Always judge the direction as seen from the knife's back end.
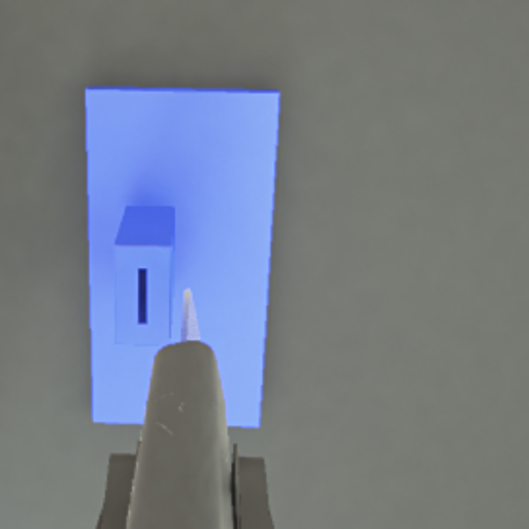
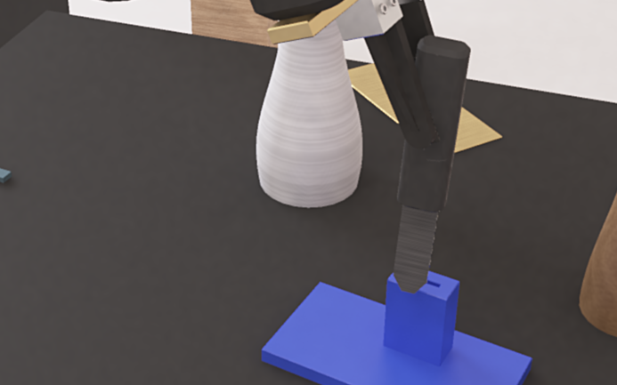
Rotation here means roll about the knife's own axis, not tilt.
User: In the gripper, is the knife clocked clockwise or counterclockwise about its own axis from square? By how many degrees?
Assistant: Counterclockwise, 12.3°
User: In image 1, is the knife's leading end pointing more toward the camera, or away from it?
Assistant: Away
